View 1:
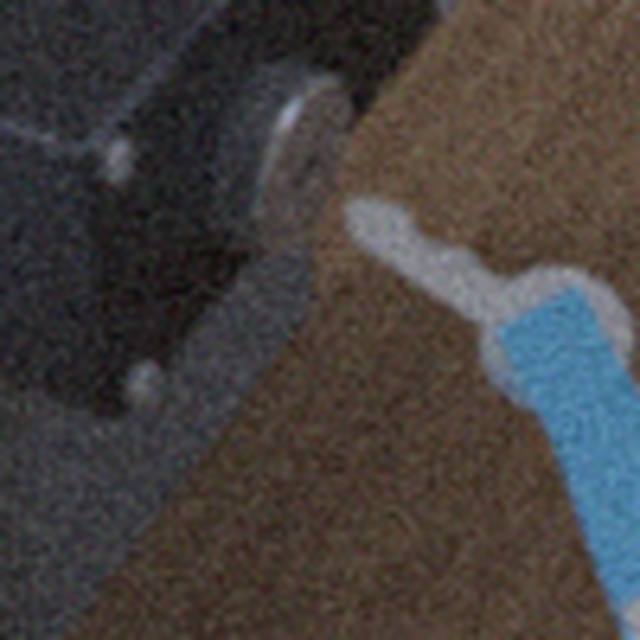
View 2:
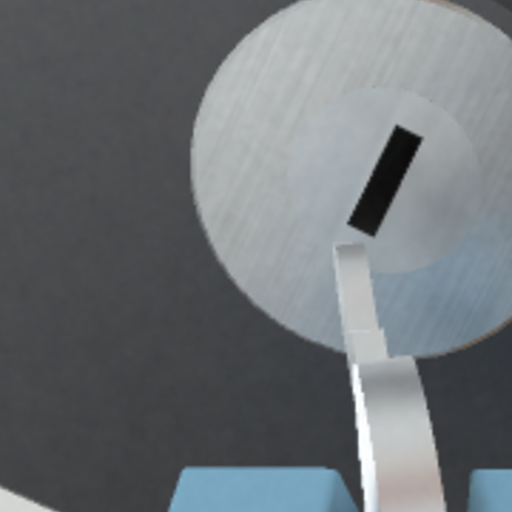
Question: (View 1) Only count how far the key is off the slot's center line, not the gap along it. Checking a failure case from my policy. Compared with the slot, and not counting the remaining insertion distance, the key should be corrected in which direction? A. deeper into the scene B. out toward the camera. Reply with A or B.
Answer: A
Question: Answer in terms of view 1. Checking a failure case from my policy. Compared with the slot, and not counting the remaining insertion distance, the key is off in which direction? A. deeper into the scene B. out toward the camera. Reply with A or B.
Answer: B
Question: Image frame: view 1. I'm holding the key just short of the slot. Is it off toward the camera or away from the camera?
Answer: It's off toward the camera.
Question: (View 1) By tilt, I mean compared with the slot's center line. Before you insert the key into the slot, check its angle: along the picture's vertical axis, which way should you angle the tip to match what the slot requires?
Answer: Down
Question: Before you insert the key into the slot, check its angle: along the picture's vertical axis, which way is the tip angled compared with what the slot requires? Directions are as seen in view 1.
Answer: Up
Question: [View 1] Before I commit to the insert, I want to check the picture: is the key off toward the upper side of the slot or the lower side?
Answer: It's off toward the lower side in the picture.
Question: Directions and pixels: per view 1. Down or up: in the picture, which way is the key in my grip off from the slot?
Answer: down
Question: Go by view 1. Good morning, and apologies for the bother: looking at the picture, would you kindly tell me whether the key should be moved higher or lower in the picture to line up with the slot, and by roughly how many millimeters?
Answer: Higher, by 3 mm
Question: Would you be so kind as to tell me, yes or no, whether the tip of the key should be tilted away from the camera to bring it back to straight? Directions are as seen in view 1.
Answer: Yes
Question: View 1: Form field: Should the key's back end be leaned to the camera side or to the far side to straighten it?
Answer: The back end should be leaned 13° to the camera side.
